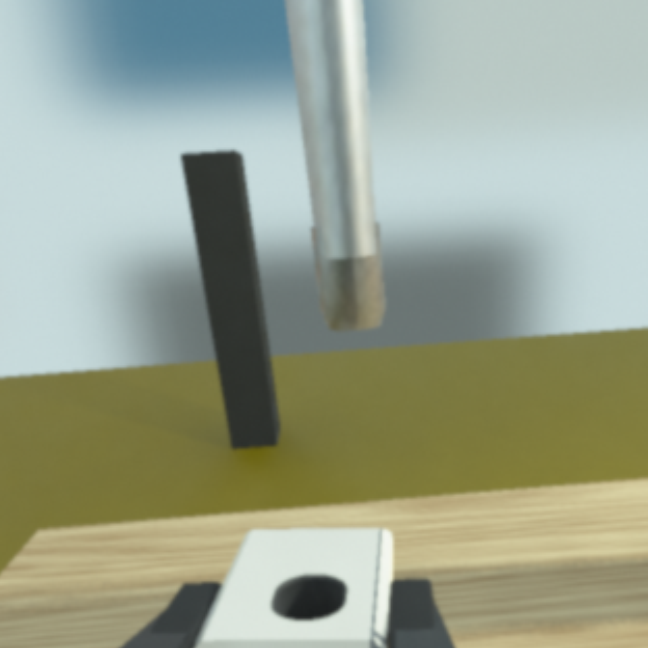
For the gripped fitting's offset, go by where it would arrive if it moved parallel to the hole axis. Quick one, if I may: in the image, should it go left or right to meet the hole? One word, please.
left

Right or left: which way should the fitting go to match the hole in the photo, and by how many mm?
Left, 7.6 mm

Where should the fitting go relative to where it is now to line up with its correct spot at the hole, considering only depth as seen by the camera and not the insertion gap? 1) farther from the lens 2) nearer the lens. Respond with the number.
2

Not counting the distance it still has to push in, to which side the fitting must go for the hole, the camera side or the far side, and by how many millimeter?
To the camera side, 6.9 mm.

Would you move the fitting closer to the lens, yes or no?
Yes

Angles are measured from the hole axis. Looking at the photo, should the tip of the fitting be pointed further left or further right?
It should be pointed further left.

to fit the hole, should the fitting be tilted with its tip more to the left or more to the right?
left
